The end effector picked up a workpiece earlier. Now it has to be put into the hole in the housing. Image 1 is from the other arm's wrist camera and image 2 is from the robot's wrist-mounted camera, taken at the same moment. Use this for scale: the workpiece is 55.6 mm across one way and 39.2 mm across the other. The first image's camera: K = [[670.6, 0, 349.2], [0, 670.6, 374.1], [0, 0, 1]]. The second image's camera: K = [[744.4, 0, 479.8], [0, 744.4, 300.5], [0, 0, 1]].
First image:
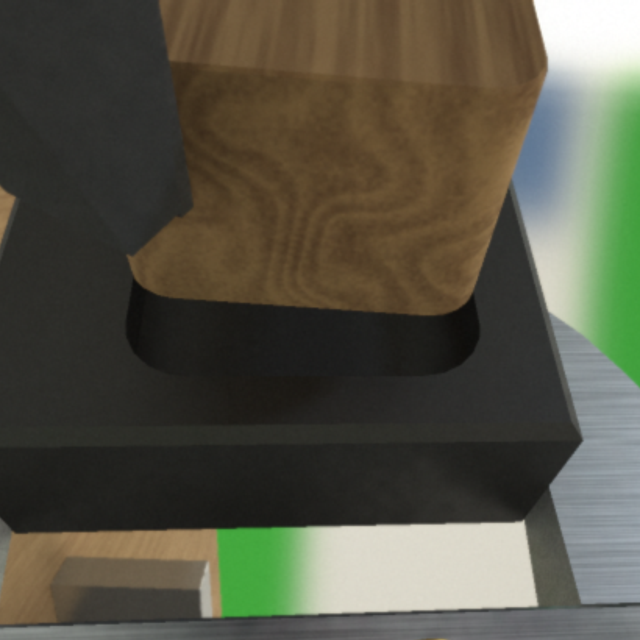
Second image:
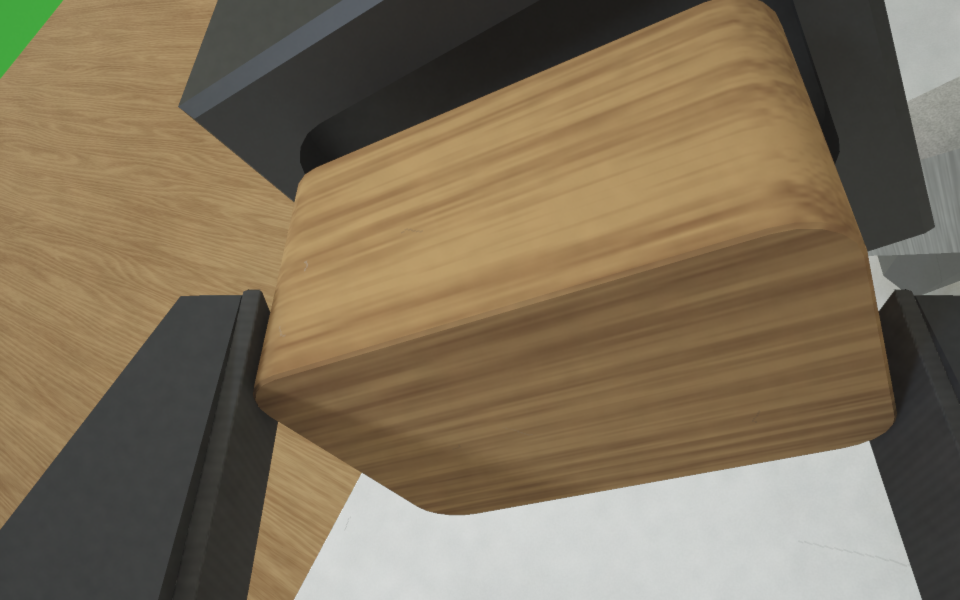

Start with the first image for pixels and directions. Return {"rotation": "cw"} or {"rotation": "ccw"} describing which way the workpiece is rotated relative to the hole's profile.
{"rotation": "cw"}

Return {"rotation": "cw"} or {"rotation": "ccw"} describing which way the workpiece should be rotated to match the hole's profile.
{"rotation": "ccw"}

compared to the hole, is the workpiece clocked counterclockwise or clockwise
clockwise

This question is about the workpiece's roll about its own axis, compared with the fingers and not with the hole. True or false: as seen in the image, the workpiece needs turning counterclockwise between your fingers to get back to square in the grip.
False

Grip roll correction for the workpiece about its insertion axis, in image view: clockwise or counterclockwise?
clockwise

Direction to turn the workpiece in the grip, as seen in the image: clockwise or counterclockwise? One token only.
clockwise

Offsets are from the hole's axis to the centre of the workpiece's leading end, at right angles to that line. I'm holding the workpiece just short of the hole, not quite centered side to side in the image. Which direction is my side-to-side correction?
Leftward.
